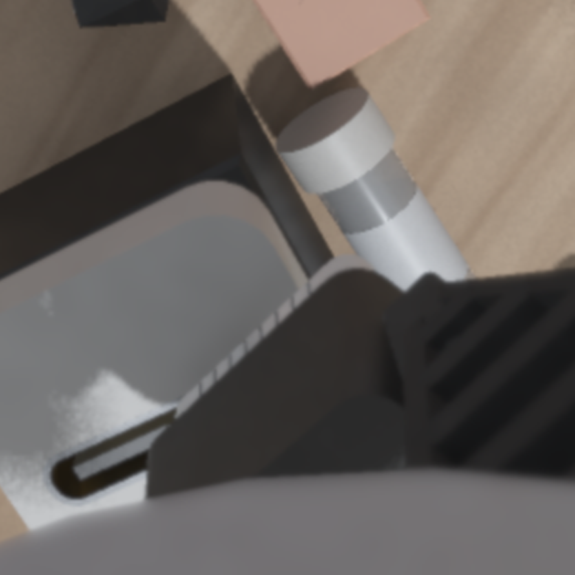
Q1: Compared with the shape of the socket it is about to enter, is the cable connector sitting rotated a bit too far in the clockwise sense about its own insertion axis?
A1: No

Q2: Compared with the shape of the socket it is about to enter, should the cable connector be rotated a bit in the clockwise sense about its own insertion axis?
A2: Yes

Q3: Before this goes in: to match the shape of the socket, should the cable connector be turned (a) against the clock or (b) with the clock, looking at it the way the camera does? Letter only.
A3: b

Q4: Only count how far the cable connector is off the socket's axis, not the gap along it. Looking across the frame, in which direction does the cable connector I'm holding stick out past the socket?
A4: To the right.

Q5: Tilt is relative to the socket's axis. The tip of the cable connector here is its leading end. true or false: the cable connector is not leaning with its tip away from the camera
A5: true

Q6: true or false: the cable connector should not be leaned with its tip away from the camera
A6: false

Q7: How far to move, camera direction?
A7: 15.6 mm away from the camera.
